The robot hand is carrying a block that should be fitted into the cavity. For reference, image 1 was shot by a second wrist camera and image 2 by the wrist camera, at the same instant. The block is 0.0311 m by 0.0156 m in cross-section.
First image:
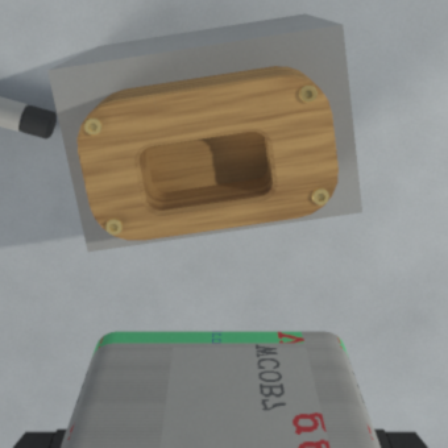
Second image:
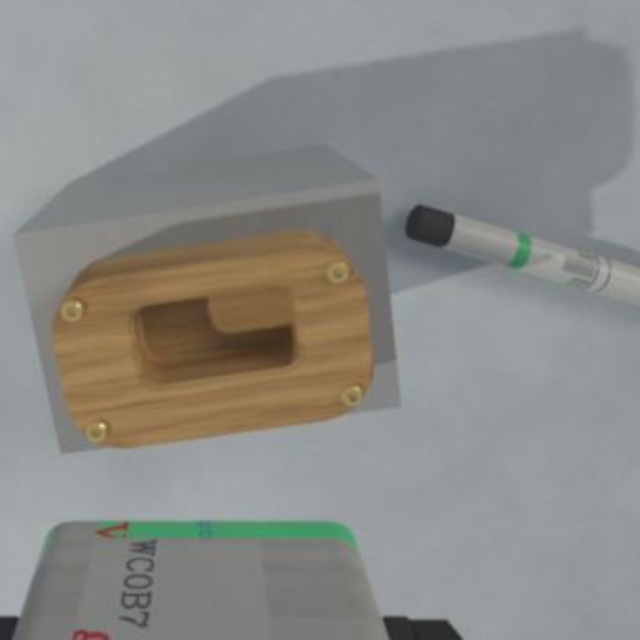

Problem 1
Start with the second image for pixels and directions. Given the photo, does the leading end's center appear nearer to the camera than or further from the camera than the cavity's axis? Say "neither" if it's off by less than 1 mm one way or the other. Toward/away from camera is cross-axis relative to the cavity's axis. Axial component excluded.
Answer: nearer

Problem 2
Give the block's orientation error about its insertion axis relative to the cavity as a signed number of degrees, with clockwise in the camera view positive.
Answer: 9°

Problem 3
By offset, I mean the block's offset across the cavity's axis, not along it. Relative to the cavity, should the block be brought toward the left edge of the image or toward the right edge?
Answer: It should be brought toward the right edge.

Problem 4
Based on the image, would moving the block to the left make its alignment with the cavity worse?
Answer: Yes
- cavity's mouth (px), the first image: [206, 172]
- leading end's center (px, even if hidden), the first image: [220, 382]
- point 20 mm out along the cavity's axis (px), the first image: [204, 200]
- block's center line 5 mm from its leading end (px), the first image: [220, 409]
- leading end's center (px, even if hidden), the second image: [200, 584]
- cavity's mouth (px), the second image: [216, 338]
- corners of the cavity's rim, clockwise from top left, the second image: [129, 309], [291, 286], [302, 366], [144, 389]
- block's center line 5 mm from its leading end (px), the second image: [200, 620]
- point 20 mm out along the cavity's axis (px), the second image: [219, 378]
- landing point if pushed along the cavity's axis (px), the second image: [200, 323]
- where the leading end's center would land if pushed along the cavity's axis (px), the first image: [219, 185]
